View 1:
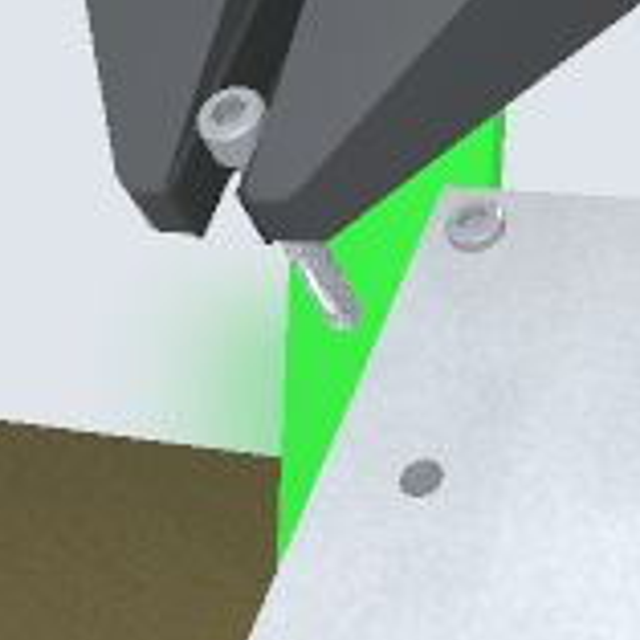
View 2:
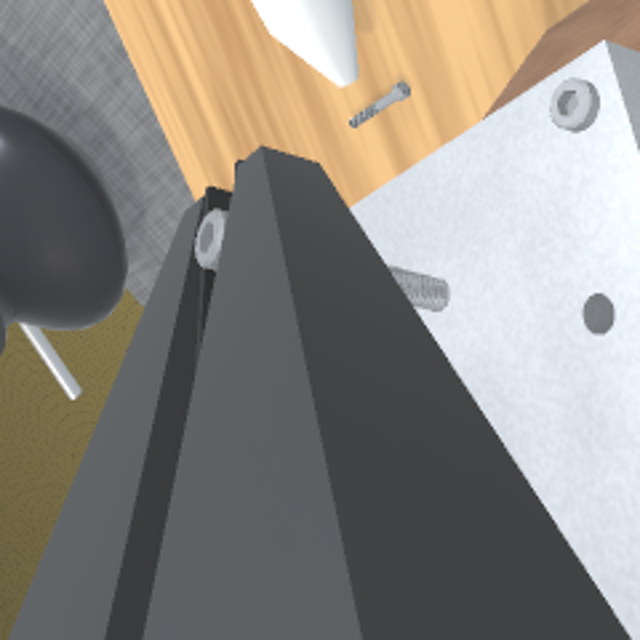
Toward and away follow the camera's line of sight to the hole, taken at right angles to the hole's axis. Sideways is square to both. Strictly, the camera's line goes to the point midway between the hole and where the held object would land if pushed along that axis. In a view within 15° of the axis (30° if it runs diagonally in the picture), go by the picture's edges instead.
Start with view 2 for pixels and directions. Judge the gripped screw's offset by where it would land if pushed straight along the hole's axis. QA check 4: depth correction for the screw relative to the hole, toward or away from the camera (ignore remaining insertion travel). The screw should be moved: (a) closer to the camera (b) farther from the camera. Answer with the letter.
b

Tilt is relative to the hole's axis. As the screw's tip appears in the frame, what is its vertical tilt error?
Tip tilted down

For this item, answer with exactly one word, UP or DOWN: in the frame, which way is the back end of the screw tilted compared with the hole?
UP

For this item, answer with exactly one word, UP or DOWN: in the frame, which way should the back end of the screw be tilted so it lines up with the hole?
DOWN

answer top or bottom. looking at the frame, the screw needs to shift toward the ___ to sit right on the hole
top

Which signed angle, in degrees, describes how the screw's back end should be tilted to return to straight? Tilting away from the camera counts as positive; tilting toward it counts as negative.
-2°
